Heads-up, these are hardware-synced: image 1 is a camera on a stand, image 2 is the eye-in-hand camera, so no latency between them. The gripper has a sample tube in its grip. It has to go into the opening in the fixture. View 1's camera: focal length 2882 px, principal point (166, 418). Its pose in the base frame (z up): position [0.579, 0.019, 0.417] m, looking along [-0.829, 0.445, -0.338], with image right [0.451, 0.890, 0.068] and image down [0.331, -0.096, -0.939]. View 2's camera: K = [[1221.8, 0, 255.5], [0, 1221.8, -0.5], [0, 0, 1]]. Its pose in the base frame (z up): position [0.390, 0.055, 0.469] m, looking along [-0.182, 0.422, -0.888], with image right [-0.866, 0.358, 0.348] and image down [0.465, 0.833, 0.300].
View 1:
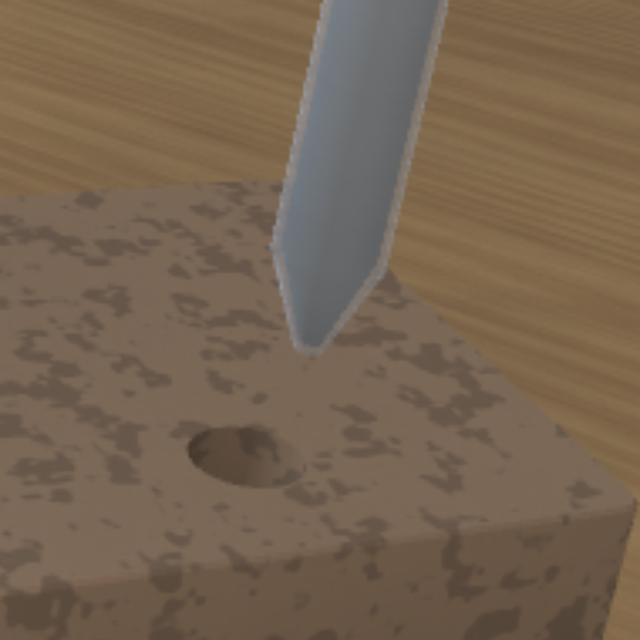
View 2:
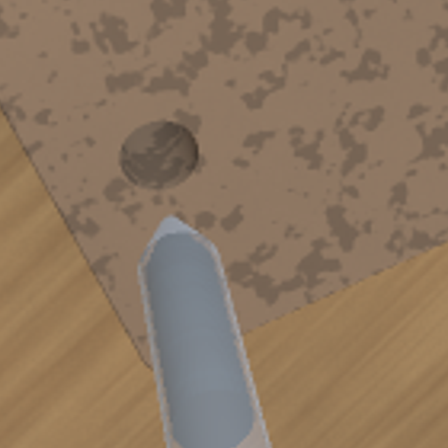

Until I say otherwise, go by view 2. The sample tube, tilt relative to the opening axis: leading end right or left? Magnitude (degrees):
Right, 0.6°
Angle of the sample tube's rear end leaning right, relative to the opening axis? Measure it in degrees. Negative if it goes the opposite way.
-0.6
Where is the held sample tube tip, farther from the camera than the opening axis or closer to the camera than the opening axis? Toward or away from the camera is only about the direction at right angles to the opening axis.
Farther
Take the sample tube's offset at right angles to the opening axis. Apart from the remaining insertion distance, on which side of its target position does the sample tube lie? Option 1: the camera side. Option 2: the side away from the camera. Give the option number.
2
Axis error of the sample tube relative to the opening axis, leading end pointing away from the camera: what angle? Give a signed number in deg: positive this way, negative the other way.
-1.4
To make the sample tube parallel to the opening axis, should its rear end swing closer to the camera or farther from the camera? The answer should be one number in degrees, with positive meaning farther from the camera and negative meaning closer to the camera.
-1.4
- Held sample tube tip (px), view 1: (307, 349)
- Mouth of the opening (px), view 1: (246, 456)
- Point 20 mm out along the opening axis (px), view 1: (286, 245)
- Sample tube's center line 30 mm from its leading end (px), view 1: (382, 13)
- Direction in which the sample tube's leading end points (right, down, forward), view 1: [-0.17, 0.86, 0.48]
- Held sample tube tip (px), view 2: (170, 224)
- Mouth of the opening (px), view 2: (159, 156)
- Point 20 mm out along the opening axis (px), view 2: (180, 243)
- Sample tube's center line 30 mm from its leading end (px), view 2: (207, 395)
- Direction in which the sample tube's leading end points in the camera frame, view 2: [-0.18, -0.40, 0.90]
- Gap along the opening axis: 10.8 mm
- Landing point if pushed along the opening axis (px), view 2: (159, 179)
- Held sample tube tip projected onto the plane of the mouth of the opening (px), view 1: (286, 461)
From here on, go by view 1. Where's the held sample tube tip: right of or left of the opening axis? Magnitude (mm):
Right, 3.3 mm
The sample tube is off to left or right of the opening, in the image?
Right
